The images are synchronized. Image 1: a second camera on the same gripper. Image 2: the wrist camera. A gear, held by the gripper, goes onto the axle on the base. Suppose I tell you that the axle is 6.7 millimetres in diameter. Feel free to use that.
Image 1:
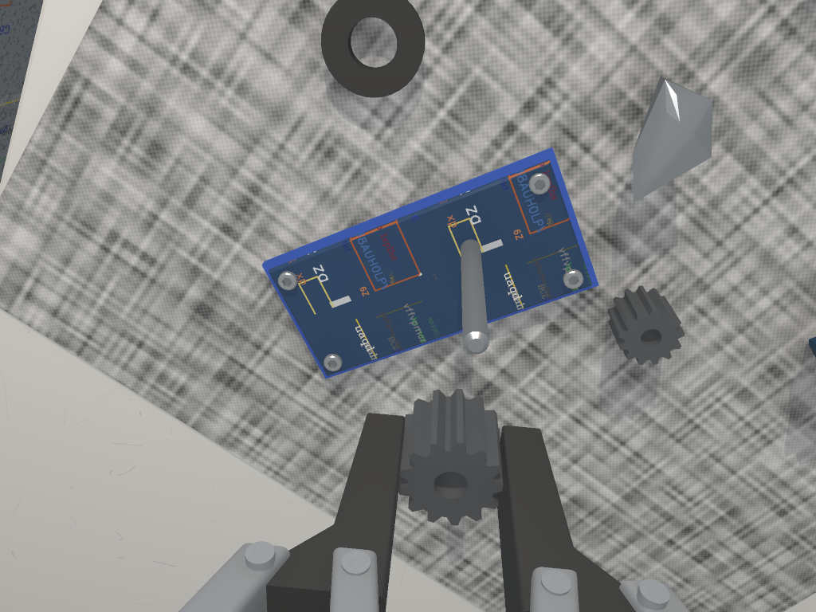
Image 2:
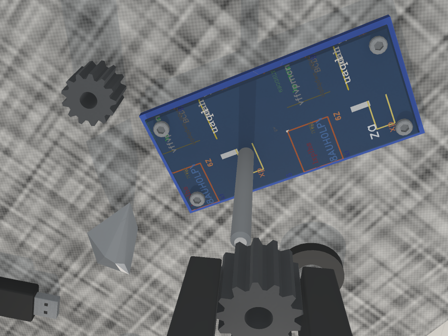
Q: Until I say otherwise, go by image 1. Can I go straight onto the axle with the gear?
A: No. Shift the gear 6.3 mm to the right and 7.3 mm nearer to the camera. Then slide it straight on.

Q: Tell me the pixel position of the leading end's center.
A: [451, 428]

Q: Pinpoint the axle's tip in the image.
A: [476, 345]

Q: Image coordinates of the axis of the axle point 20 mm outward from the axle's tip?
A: [478, 389]

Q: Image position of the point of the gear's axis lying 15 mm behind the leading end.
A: [451, 472]

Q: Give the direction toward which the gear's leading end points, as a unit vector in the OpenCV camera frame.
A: [0.06, -0.45, 0.89]

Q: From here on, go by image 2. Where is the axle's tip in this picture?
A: [240, 242]

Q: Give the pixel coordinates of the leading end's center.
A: [259, 270]

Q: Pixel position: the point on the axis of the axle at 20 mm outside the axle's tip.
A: [237, 282]

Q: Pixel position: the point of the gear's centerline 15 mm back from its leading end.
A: [258, 307]

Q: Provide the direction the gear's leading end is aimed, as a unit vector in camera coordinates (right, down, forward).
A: [0.06, -0.45, 0.89]

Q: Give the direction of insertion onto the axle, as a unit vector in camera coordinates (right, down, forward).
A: [0.06, -0.45, 0.89]

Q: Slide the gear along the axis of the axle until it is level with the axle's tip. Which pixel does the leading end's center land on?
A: [259, 222]

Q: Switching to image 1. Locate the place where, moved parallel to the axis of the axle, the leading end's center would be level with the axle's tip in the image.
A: [451, 370]

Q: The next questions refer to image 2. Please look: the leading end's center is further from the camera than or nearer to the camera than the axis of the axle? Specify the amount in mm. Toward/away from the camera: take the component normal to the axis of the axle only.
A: nearer, 7.8 mm

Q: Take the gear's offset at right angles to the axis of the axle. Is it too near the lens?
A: Yes
